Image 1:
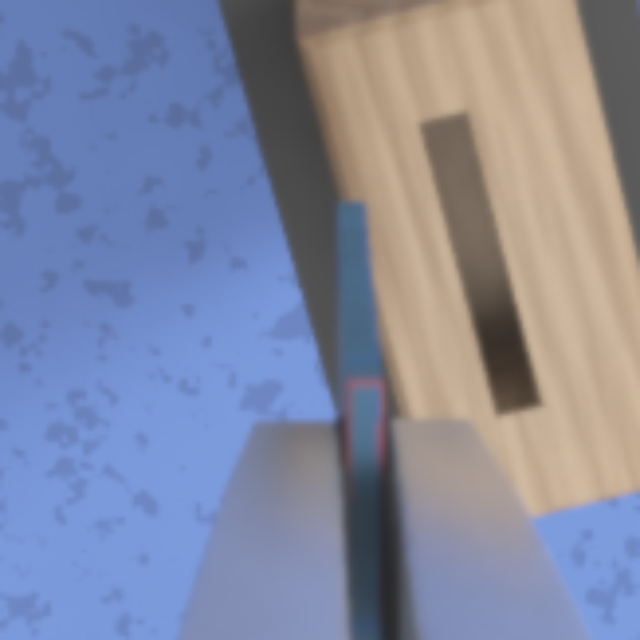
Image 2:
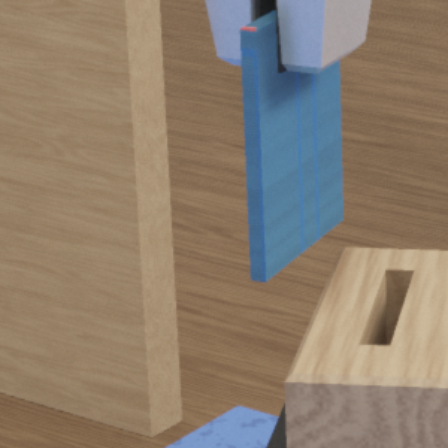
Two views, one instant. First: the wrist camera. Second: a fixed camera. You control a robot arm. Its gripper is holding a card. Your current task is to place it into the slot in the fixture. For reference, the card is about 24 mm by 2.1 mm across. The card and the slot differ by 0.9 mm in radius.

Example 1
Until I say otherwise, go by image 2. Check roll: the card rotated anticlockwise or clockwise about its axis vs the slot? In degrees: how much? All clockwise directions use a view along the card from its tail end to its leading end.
Clockwise, 15°

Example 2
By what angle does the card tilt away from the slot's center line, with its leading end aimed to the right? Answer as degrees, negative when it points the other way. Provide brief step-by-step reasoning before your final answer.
Leading end at x=299, y=249
20 mm back along its center line: x=294, y=99
If it were straight, that would be at x=294, y=99
The difference has a component of 0.6 px to the left
At about 8.09 px/mm, that's 0.6 / 8.09 = 0.1 mm
Its tail end leans asin(0.1 / 20) = 0° that way
Answer: 0
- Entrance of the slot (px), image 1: x=481, y=267
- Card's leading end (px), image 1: x=351, y=350
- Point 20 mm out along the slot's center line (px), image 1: x=508, y=371
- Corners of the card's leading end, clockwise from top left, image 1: x=337, y=201, x=365, y=201, x=365, y=494, x=338, y=494
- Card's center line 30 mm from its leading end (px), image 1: x=364, y=548
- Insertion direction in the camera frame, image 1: [0.00, -0.24, 0.97]
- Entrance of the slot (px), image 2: x=387, y=305
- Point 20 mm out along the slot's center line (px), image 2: x=386, y=159
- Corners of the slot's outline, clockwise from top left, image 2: x=385, y=269, x=414, y=270, x=390, y=345, x=358, y=344
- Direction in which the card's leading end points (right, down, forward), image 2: [-0.02, 0.93, 0.37]
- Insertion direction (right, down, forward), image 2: [-0.02, 0.93, 0.37]
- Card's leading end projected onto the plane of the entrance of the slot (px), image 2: x=300, y=305
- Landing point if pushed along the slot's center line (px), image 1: x=348, y=311

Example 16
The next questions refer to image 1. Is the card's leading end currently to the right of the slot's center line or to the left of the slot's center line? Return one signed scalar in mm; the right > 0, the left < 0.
-11.1

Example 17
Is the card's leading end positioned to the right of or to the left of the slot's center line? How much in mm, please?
Left, 11.1 mm
